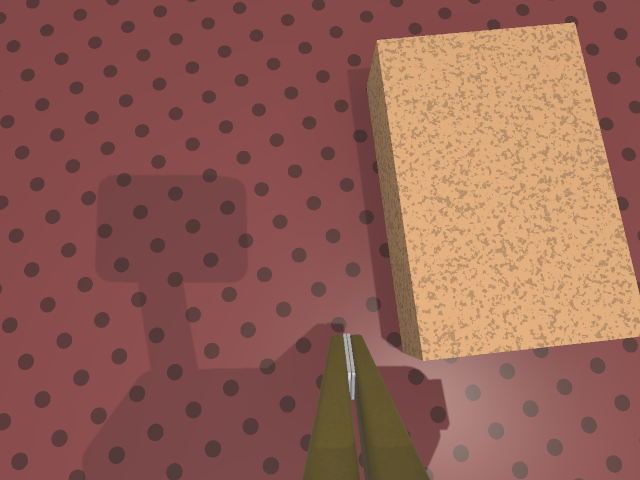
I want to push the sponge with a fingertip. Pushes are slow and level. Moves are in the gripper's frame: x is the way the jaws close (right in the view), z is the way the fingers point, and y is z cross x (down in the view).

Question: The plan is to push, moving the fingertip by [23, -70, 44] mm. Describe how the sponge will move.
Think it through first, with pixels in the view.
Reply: The push goes from [346, 345] to [405, 109].
In the view, it goes mostly up.
The center of mass is at [486, 192].
The push's line passes left of the center of mass.
Pushing up, left of the center of mass, turns it clockwise.
Answer: It slides, and turns clockwise by about 10° (seen from above).

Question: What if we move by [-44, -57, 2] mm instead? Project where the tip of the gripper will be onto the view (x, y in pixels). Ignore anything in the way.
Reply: [190, 171]
